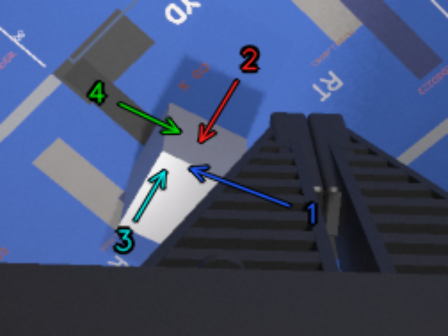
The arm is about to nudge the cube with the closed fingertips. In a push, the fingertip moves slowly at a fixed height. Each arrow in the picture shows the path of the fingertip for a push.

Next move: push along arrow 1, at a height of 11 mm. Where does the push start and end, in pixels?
From [289, 205] to [191, 168]

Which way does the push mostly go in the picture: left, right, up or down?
left

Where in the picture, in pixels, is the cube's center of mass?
[186, 179]

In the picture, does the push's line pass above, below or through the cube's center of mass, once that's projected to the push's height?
Through it

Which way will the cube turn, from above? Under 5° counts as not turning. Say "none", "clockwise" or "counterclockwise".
none
